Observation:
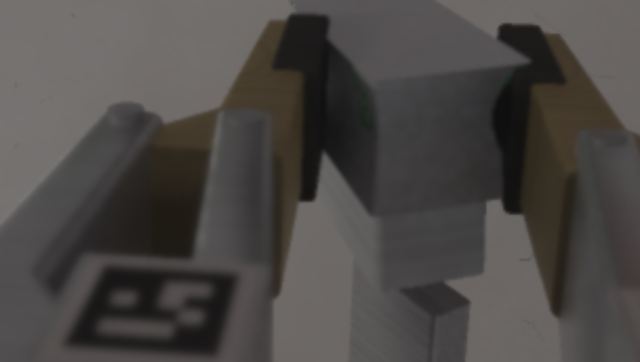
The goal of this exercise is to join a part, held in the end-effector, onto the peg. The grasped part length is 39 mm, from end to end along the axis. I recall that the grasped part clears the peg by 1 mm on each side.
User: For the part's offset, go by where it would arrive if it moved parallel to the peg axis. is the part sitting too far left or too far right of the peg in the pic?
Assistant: too far left
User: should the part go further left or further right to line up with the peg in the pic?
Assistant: further right
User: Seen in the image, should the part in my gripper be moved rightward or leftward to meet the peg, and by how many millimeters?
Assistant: Rightward, 3 mm
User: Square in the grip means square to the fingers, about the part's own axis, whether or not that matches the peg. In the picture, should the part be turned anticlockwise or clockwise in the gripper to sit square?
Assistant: clockwise
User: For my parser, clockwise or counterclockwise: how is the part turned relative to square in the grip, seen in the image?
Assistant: counterclockwise
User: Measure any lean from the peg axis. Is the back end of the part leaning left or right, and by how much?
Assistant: Left, 3°
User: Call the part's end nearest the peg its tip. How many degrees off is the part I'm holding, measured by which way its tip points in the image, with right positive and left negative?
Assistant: 3°
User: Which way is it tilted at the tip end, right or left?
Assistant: right
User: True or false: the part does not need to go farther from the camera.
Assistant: False
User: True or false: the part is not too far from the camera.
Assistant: True
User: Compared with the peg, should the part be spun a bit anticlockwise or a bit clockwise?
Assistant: anticlockwise
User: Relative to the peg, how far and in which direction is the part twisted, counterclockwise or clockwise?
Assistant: It's twisted 19° clockwise.
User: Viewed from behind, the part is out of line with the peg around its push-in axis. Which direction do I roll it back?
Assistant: Counterclockwise
